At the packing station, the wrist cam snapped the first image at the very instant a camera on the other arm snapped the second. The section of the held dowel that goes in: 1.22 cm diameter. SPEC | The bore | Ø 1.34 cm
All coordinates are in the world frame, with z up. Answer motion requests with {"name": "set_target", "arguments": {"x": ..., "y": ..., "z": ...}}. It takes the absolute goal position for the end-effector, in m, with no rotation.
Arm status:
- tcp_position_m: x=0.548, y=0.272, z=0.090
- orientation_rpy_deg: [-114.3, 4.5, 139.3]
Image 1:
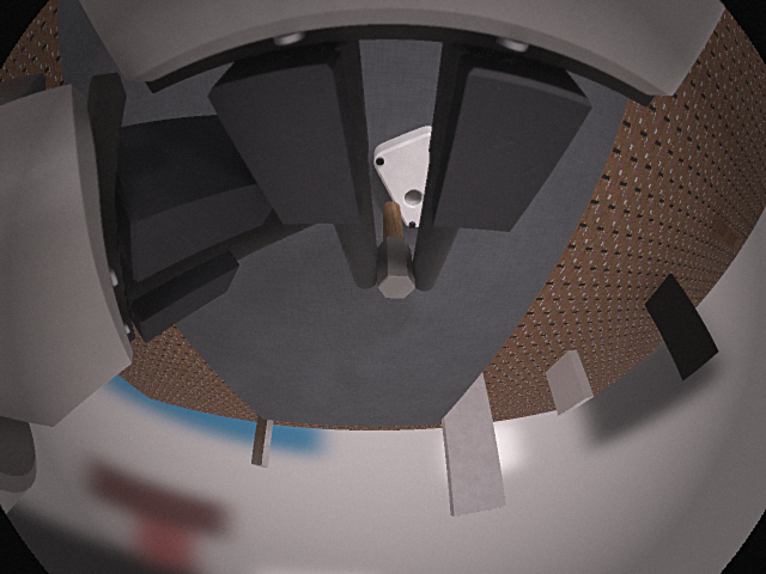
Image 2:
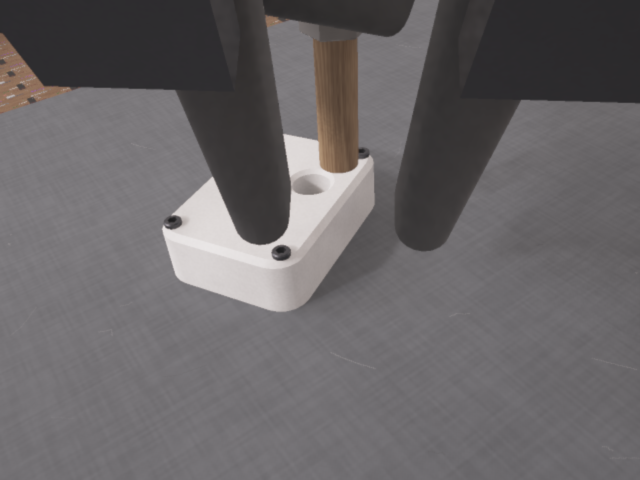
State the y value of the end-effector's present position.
0.272
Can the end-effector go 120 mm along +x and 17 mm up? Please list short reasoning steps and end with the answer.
Now at x=0.548, y=0.272, z=0.090
Move by x=0.120, y=0.000, z=0.017
x: 0.548 + 0.120 = 0.668
y: 0.272 + 0.000 = 0.272
z: 0.090 + 0.017 = 0.107
=> {"name": "set_target", "arguments": {"x": 0.668, "y": 0.272, "z": 0.107}}
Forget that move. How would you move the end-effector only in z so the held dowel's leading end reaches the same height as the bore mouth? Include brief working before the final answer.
Now at x=0.548, y=0.272, z=0.090
Move by x=0.000, y=0.000, z=-0.016
x: 0.548 + 0.000 = 0.548
y: 0.272 + 0.000 = 0.272
z: 0.090 - 0.016 = 0.074
=> {"name": "set_target", "arguments": {"x": 0.548, "y": 0.272, "z": 0.074}}
